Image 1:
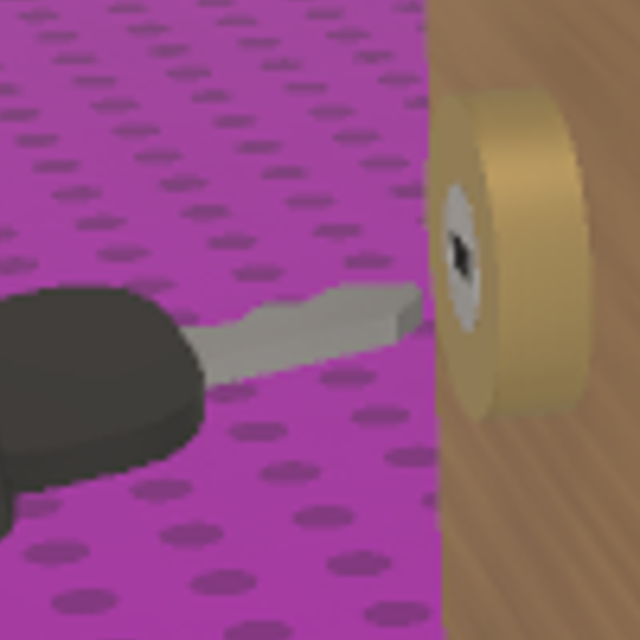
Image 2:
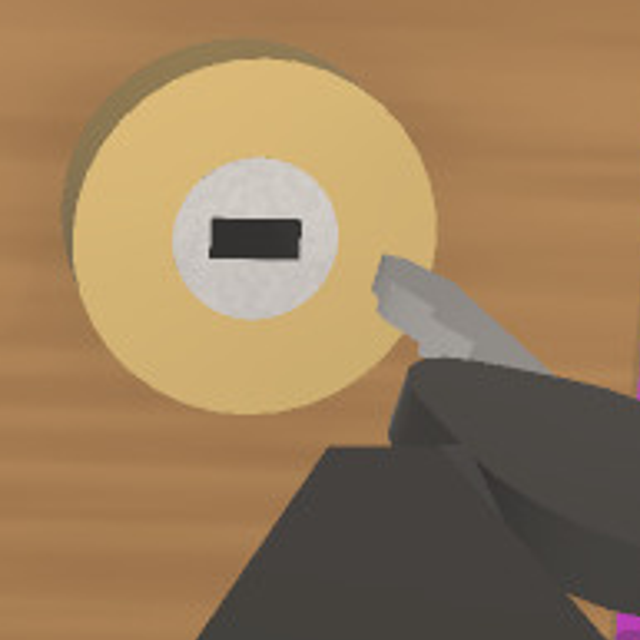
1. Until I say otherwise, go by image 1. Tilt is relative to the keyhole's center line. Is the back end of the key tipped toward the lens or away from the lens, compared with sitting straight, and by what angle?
Toward the lens, 6°
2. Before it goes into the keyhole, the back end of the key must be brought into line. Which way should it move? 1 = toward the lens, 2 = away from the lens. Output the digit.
2
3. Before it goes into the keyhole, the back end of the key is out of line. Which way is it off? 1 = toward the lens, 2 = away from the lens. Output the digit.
1
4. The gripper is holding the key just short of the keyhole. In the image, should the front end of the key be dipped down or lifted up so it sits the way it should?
down
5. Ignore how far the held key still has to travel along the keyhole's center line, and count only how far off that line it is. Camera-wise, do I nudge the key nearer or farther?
farther
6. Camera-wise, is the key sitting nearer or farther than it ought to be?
nearer
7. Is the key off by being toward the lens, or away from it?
Toward the lens, 7.8 mm.
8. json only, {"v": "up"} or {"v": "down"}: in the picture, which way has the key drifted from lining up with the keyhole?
{"v": "down"}
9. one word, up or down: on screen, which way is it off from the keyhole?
down
